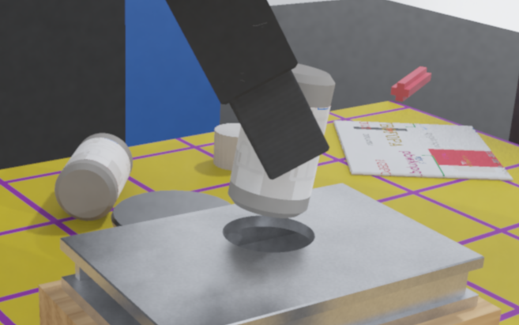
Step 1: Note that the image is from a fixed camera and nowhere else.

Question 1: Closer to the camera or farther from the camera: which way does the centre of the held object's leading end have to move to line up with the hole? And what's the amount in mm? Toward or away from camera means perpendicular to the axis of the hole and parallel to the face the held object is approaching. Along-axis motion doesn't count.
Closer, 7 mm

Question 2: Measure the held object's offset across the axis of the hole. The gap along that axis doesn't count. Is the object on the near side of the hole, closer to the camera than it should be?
No

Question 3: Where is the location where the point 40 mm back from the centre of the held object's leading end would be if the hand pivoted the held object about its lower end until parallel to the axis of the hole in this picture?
(274, 73)

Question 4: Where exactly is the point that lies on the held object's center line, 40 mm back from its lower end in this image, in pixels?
(294, 73)

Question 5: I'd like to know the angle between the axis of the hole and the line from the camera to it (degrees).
67 degrees

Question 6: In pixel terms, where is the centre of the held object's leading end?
(266, 206)

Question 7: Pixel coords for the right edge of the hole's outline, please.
(315, 235)

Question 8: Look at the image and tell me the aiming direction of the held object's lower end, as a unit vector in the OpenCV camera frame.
[-0.20, 0.93, 0.30]

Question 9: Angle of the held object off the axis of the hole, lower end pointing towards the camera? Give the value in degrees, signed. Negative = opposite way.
6

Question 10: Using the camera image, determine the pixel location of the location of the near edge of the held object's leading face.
(266, 216)

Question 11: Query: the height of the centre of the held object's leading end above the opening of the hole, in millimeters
6 mm

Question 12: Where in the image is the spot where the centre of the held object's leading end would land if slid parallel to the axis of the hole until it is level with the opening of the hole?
(265, 223)

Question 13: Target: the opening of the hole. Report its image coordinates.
(268, 233)

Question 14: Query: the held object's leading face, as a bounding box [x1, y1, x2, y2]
[233, 195, 299, 218]

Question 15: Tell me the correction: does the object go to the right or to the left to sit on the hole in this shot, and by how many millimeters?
To the right, 1 millimeter
